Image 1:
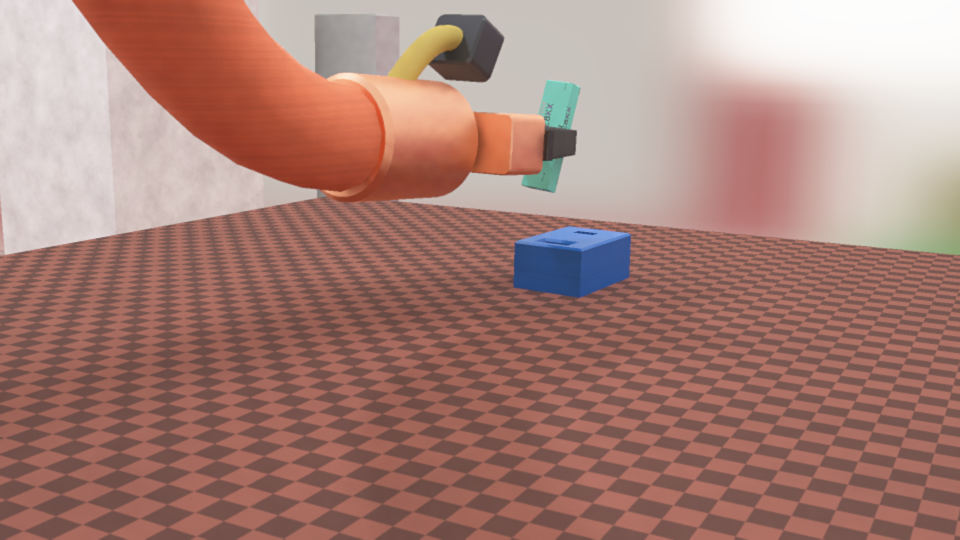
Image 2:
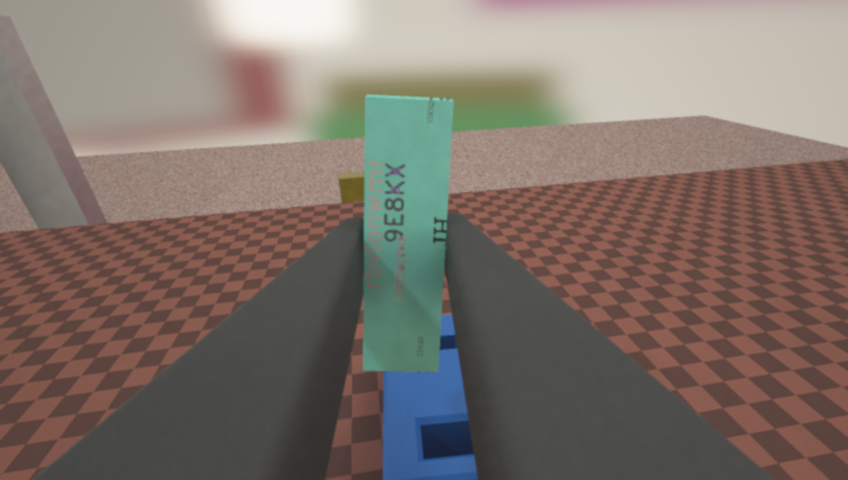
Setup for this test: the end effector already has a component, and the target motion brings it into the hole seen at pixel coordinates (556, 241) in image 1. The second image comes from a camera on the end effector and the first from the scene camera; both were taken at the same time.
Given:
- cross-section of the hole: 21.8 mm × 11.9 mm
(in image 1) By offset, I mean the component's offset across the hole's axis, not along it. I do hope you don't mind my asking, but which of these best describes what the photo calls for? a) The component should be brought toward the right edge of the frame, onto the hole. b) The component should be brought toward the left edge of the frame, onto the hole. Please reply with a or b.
a
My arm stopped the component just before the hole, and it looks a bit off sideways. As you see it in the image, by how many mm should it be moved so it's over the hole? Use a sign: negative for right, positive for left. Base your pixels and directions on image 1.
-13.0 mm
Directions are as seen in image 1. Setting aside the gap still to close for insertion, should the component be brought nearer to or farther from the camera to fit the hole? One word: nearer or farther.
nearer
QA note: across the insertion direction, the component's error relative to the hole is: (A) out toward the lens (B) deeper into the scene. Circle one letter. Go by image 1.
B
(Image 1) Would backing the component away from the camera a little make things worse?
Yes
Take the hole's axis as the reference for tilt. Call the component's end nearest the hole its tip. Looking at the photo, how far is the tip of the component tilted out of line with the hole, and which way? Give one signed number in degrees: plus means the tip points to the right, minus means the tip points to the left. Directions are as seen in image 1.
-12°
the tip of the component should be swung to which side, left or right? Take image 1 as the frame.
right
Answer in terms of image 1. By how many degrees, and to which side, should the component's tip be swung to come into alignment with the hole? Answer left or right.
12 degrees, right
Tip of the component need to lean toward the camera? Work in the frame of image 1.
No
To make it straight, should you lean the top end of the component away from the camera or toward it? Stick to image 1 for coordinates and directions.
toward
